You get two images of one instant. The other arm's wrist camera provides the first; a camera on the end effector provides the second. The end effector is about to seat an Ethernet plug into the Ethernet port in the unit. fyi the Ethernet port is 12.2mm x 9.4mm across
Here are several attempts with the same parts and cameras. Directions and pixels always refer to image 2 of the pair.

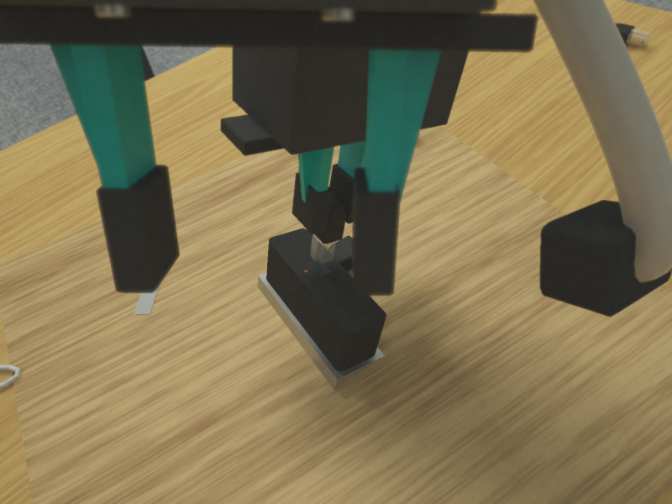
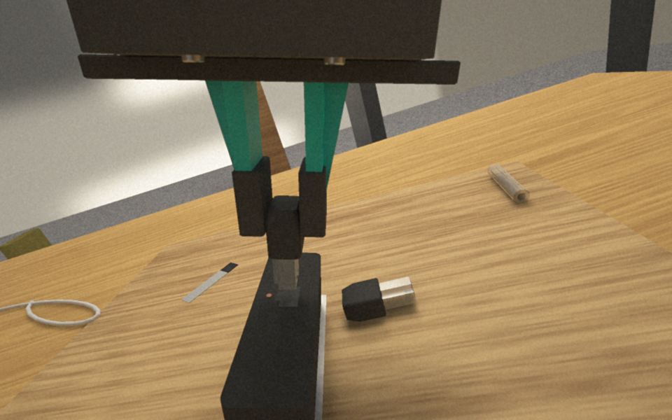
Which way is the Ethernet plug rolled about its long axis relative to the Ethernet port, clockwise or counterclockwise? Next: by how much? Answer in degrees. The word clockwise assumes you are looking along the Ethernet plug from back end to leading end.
0.0°
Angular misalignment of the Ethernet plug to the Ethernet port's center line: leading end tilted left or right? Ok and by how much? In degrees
0.0°
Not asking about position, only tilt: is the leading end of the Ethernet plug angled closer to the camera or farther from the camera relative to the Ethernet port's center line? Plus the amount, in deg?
0.0°
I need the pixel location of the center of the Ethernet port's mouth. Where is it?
(290, 296)

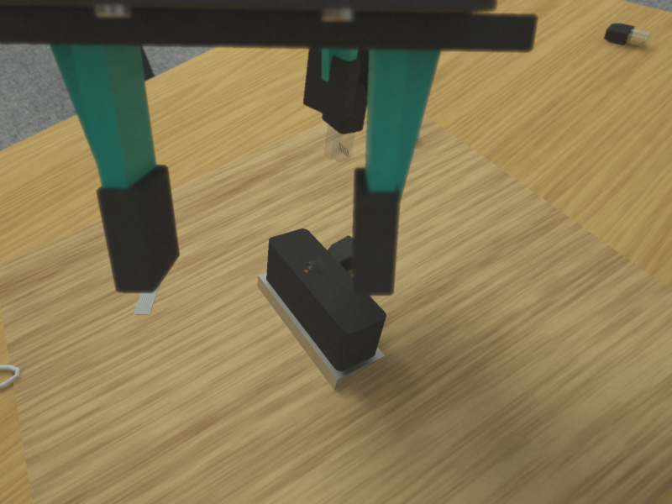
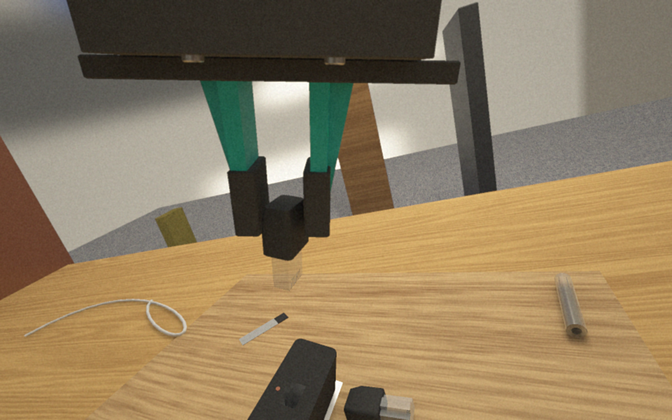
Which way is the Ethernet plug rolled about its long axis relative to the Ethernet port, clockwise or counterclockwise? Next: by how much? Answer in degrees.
0.0°
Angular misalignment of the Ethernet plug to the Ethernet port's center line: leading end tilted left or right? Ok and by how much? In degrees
0.0°
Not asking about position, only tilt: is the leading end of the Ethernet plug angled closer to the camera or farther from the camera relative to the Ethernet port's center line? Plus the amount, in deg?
0.0°
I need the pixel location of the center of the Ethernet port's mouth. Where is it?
(293, 394)

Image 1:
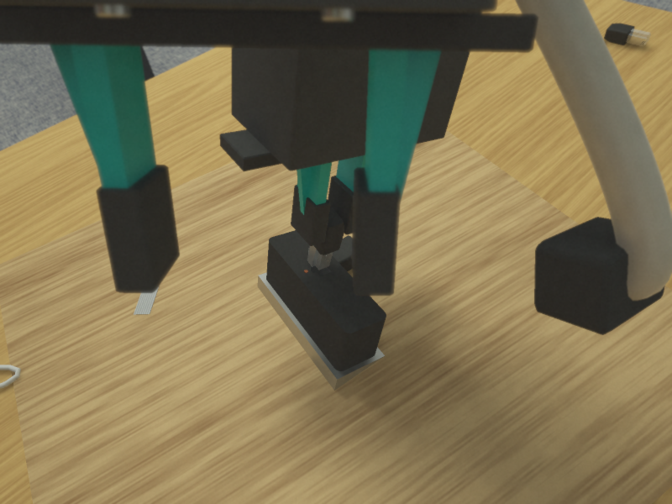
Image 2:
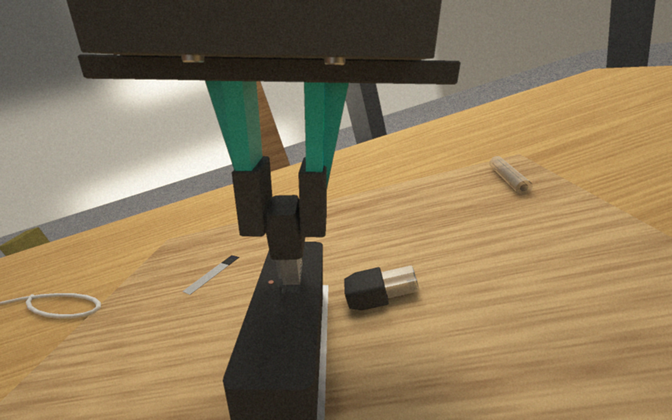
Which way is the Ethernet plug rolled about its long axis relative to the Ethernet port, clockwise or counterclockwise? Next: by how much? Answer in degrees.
0.0°
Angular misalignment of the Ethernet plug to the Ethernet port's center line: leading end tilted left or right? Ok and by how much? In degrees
3.7° right
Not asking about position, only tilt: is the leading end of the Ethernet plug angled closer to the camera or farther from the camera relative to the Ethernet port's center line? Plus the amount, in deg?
8.1° farther
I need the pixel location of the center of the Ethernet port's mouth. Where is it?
(292, 282)

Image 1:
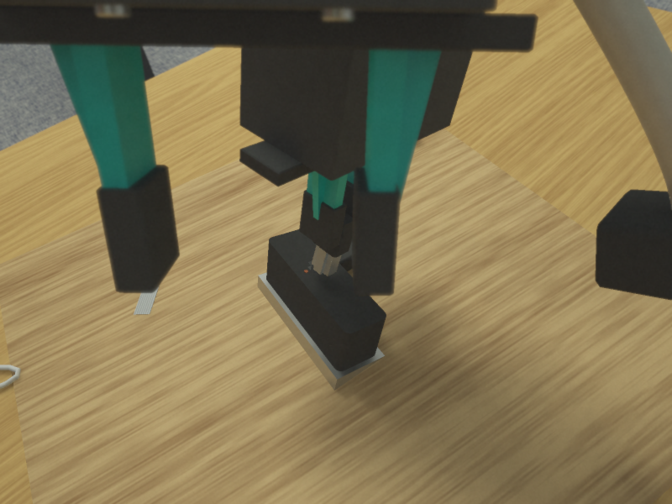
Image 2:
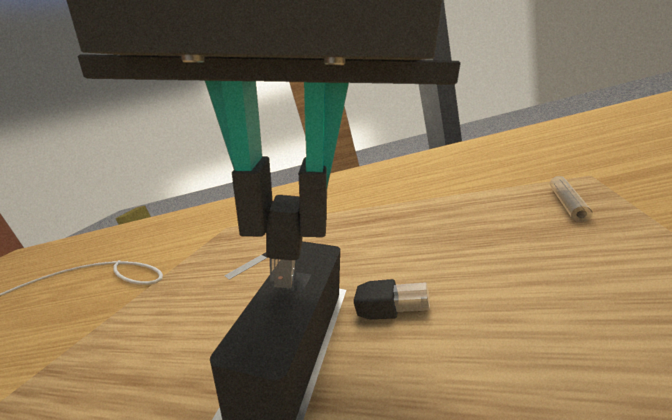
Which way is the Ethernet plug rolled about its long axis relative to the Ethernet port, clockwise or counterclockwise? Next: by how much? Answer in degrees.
13.8° counterclockwise
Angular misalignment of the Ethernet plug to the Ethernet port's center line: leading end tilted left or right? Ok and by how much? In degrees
3.8° left
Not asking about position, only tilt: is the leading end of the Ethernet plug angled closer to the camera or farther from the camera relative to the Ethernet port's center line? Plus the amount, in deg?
4.1° farther
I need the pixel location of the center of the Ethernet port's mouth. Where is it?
(299, 281)

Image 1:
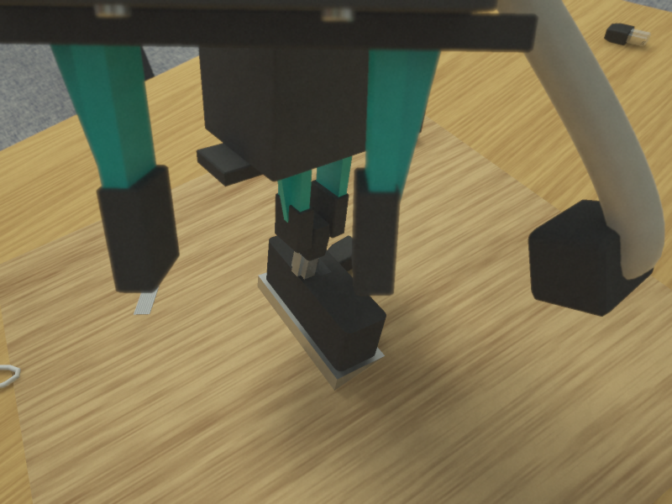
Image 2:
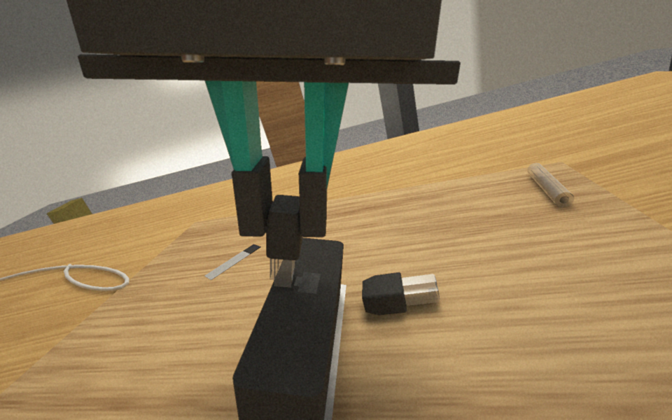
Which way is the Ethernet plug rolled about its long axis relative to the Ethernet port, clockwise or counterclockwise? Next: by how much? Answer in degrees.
5.9° counterclockwise
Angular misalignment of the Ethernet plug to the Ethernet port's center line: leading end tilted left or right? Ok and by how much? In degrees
2.4° left
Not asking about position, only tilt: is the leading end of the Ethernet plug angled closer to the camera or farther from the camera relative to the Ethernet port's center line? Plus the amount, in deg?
2.9° farther
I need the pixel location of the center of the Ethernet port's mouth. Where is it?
(309, 282)

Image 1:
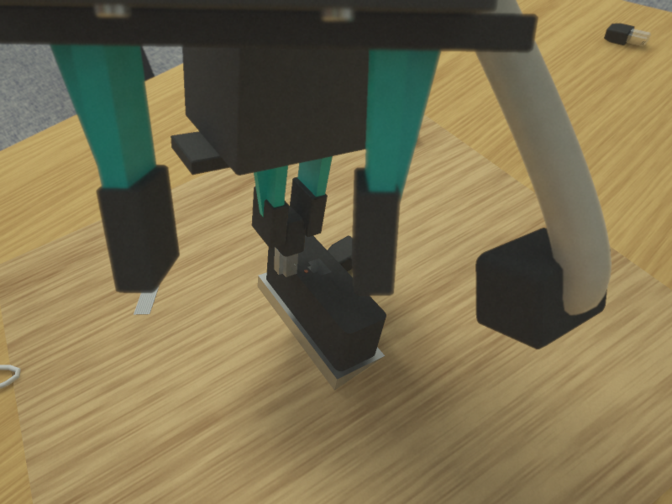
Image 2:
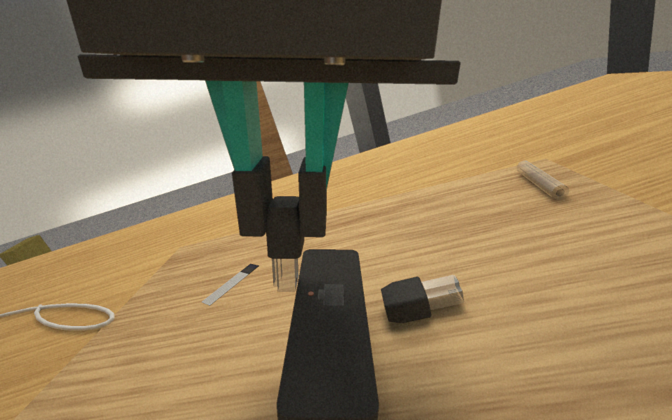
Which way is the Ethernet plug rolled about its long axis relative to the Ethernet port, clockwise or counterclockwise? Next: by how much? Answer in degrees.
0.0°
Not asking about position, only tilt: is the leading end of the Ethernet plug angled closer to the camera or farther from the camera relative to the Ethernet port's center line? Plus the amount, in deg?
3.9° closer
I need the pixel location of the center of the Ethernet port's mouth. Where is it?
(333, 294)
